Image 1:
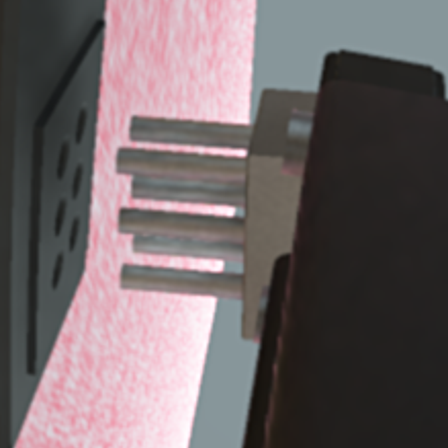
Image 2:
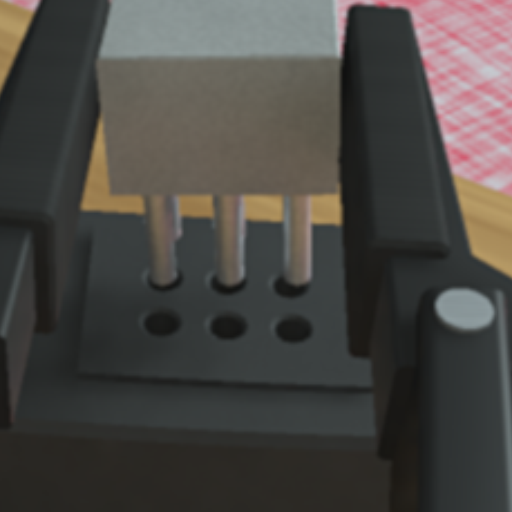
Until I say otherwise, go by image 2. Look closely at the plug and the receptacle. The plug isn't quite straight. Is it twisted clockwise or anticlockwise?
clockwise
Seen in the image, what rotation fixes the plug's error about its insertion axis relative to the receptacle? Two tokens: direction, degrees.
anticlockwise 2
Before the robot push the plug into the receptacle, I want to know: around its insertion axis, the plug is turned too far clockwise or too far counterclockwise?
Too far clockwise
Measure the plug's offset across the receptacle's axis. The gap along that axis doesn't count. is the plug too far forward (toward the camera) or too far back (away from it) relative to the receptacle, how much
too far back, 1.2 mm
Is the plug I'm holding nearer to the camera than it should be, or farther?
It's farther than it should be.
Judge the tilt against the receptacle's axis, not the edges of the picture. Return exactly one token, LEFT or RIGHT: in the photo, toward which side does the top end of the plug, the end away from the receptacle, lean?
LEFT
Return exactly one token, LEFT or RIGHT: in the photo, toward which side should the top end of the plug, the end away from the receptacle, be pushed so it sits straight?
RIGHT
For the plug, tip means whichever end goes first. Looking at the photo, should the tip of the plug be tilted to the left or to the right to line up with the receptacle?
To the left.
